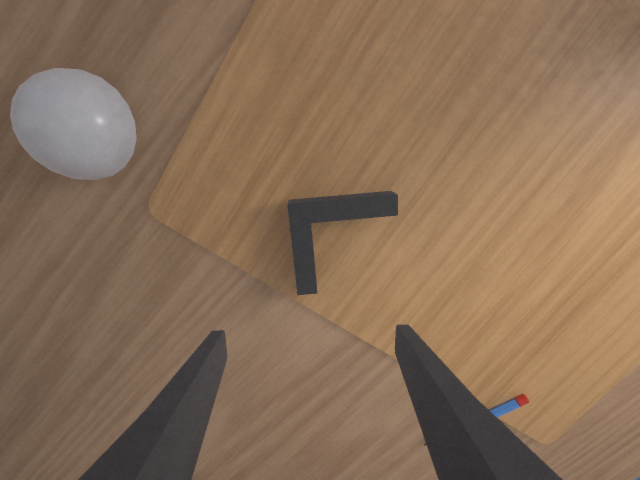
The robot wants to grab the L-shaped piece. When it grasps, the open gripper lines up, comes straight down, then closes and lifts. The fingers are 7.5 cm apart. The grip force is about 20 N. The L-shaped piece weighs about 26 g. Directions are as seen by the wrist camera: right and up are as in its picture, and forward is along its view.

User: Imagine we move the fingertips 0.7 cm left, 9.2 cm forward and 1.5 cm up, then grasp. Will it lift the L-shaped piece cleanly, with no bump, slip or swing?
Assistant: Yes

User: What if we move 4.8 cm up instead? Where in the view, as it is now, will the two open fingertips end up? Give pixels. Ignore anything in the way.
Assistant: (226, 234) and (395, 230)
